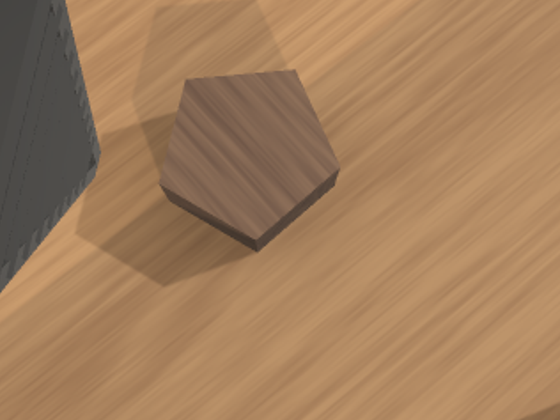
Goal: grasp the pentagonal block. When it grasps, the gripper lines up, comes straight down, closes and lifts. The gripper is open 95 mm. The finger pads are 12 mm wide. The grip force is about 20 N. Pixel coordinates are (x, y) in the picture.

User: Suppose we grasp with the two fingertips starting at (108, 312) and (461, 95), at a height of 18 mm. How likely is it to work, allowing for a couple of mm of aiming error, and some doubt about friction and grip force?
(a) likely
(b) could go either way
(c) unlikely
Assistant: b
